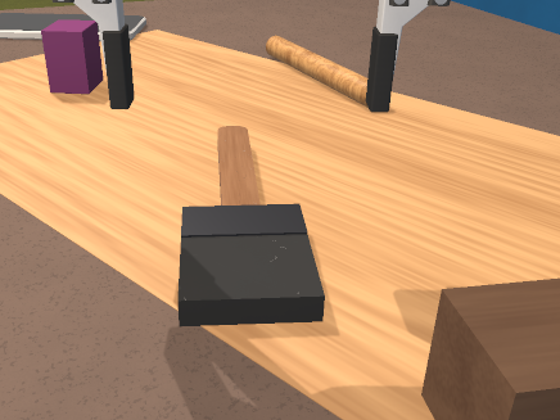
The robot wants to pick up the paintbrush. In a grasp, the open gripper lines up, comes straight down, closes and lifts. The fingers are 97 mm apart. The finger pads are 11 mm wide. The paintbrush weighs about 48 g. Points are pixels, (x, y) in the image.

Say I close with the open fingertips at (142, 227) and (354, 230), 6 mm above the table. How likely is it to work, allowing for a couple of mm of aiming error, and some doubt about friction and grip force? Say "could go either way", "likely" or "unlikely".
likely
